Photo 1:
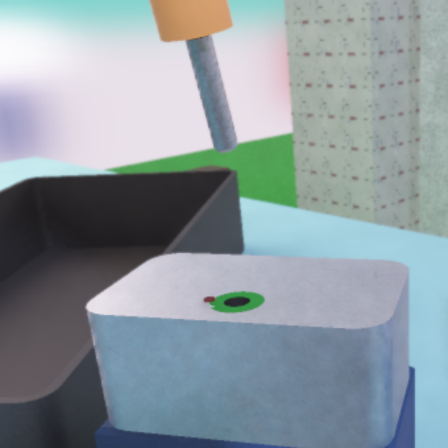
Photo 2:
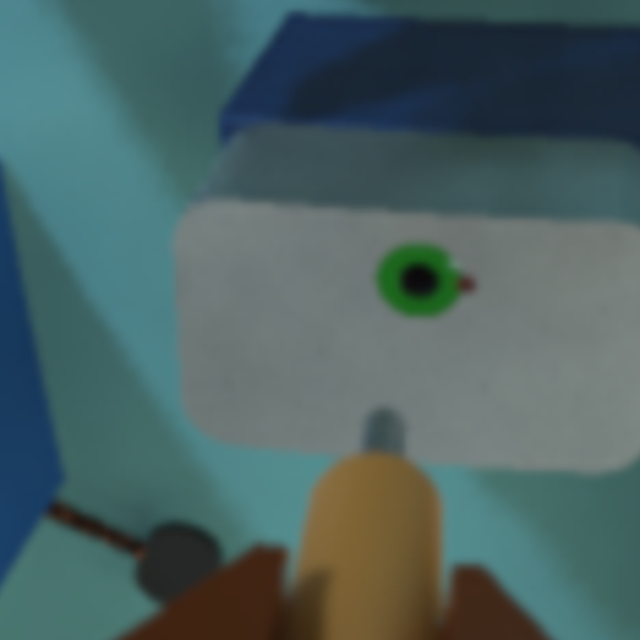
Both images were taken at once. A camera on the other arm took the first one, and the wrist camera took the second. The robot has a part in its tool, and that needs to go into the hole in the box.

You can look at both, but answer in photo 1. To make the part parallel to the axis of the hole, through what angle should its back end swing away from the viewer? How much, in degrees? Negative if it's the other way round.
7
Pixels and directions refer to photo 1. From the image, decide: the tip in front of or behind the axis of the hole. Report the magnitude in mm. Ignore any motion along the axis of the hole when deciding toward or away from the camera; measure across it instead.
behind, 2 mm
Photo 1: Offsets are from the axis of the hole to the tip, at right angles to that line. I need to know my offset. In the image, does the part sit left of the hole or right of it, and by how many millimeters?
Right of it, 1 mm
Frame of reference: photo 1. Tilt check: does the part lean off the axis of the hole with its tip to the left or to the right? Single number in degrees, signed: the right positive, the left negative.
8
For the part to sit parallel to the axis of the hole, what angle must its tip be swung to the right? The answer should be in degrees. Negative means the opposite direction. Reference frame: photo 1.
-8
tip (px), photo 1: [227, 149]
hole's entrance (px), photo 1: [237, 301]
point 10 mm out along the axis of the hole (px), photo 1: [231, 247]
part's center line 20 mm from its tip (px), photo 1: [193, 18]
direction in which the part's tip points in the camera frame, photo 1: [0.17, 0.84, 0.52]
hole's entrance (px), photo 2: [419, 281]
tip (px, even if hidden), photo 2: [385, 424]
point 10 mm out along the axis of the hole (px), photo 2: [408, 325]
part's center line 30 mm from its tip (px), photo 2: [367, 581]
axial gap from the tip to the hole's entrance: 26 mm
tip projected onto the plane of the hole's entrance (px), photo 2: [416, 296]
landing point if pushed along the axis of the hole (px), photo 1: [242, 297]
